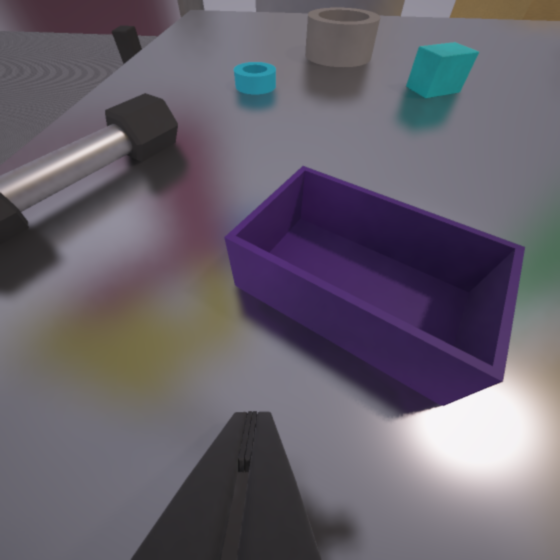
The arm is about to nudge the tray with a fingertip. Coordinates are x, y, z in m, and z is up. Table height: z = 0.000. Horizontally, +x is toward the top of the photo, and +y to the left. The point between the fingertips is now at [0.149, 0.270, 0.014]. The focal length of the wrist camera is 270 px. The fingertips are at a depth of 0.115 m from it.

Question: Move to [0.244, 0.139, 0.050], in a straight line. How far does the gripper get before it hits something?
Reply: About 0.055 m
